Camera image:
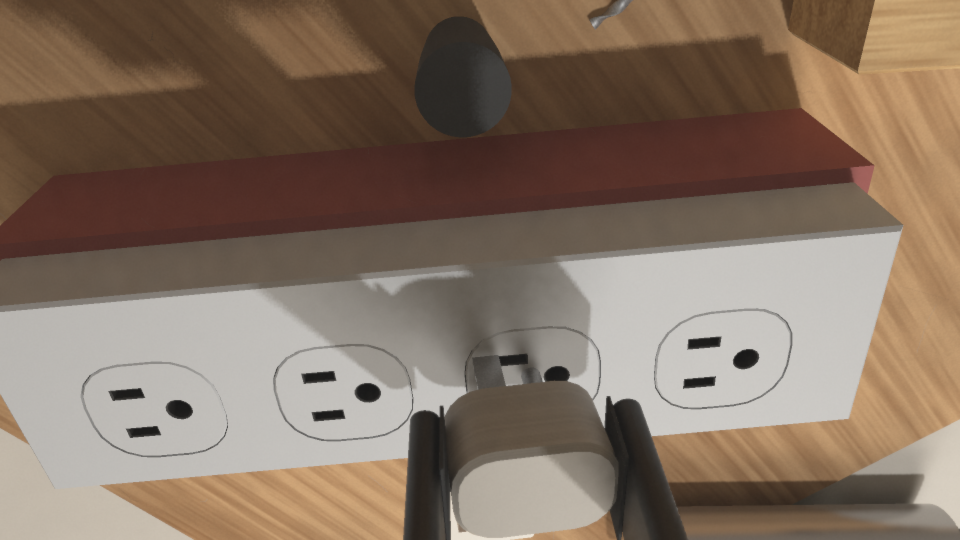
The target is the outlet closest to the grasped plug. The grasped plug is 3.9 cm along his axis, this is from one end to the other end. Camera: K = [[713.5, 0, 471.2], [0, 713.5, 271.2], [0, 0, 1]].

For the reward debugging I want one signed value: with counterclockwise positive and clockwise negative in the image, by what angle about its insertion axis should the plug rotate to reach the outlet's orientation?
2°
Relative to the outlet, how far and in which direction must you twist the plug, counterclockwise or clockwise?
Twist it 2° counterclockwise.
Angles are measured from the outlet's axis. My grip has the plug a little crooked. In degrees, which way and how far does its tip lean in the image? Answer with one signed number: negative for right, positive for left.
4°
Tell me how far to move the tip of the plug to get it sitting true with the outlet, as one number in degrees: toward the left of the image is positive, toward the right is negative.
-4°
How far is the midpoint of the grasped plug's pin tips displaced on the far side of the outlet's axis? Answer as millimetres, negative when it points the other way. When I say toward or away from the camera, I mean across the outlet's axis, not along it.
-2.4
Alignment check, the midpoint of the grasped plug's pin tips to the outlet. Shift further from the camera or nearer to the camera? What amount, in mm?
2.4 mm further
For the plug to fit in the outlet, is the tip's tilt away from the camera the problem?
Yes
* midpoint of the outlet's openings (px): (533, 378)
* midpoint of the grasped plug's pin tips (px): (506, 376)
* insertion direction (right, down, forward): [-0.04, -0.53, 0.84]
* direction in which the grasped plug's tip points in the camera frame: [-0.11, -0.47, 0.87]
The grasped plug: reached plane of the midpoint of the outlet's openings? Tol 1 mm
yes
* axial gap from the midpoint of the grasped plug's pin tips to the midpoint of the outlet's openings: 0.7 mm
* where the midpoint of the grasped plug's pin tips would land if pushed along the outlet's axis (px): (506, 374)
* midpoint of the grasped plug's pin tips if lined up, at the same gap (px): (533, 380)
